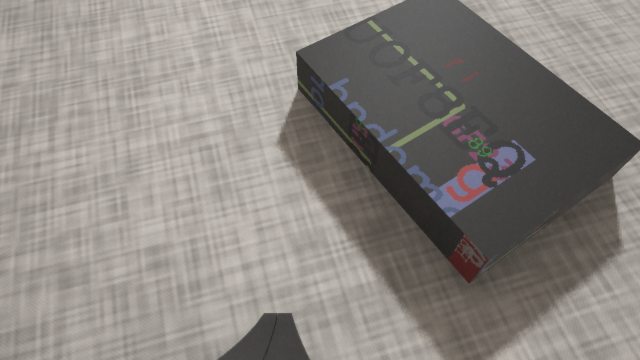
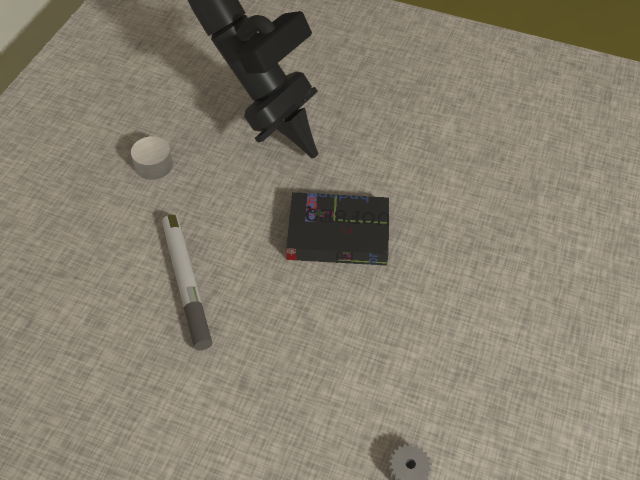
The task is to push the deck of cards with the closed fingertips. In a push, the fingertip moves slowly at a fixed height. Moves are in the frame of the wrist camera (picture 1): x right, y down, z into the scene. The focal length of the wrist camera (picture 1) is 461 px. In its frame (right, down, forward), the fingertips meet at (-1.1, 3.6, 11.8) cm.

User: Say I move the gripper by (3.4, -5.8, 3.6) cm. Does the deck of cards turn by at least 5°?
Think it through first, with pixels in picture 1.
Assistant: The push goes from (278, 321) to (390, 114).
In picture 1, it goes mostly up.
The center of mass is at (451, 113). Projected to the push's height, it's at (453, 107).
The push's line passes left of the center of mass.
Pushing up, left of the center of mass, turns it clockwise.
Answer: Yes
